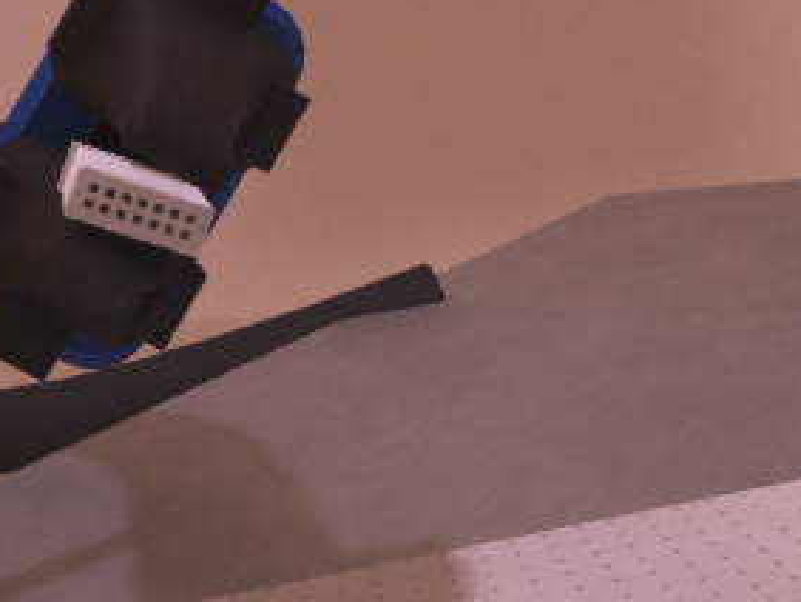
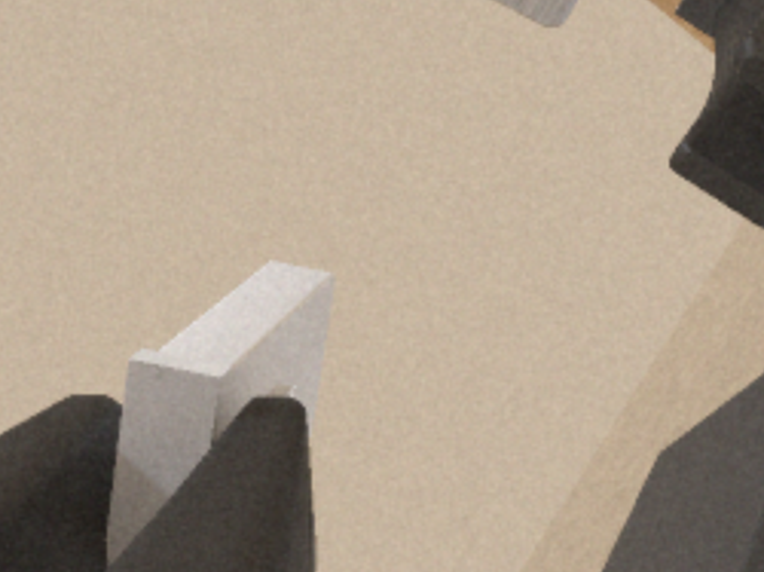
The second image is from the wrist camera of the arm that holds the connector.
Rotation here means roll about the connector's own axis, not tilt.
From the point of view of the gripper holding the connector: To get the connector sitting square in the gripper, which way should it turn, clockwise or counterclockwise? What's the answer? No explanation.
Counterclockwise
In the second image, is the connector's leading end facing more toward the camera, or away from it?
Away
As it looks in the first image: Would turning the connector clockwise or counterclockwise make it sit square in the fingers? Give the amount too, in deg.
Clockwise, 11 deg
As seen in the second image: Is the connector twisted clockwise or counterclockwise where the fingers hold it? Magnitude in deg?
Clockwise, 11 deg
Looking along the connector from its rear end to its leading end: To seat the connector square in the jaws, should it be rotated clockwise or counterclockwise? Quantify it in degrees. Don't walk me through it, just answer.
Counterclockwise, 11 deg
